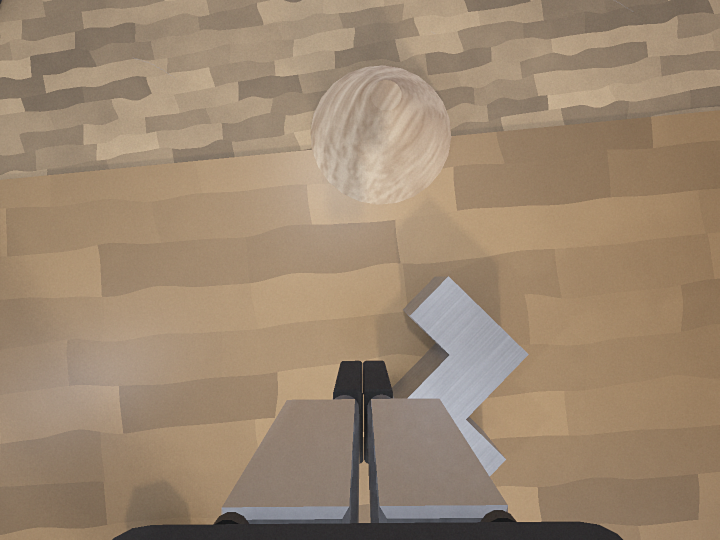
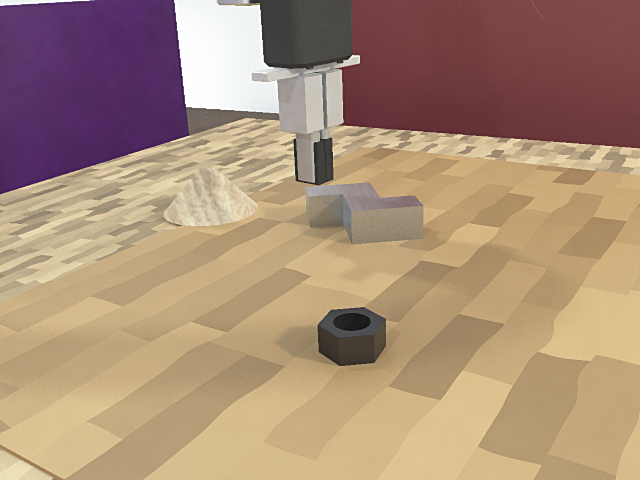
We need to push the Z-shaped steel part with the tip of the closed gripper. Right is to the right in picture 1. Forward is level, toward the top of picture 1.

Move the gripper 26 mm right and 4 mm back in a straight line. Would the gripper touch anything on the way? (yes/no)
no
